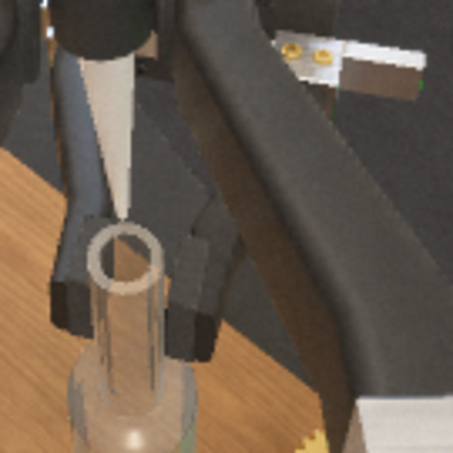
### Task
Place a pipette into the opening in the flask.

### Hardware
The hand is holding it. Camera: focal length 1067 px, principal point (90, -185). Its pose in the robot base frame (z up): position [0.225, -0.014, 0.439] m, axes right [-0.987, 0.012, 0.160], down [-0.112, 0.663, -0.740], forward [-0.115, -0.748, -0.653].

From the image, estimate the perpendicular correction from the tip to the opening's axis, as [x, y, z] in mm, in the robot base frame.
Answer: [-0.1, -4.9, -0.3]
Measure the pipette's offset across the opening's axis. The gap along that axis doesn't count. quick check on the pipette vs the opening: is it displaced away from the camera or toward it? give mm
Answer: toward the camera, 4.9 mm
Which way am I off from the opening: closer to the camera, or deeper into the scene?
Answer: Closer to the camera.
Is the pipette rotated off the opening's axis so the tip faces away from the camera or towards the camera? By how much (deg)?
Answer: 0°
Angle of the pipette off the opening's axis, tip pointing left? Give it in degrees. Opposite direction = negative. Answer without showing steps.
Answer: -2
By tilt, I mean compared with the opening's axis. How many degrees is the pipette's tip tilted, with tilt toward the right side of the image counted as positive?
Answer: 2°
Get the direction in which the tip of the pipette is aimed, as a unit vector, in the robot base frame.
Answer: [-0.23, 0.06, -0.97]
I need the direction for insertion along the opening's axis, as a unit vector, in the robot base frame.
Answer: [-0.21, 0.07, -0.98]
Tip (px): (122, 214)
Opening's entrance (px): (125, 257)
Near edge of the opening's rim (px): (126, 282)
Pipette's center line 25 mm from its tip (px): (114, 129)
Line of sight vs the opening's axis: 30°
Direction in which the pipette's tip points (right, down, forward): [0.07, 0.79, 0.61]
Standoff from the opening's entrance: 22.9 mm
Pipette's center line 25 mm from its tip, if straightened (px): (118, 128)
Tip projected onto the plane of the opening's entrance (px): (126, 281)
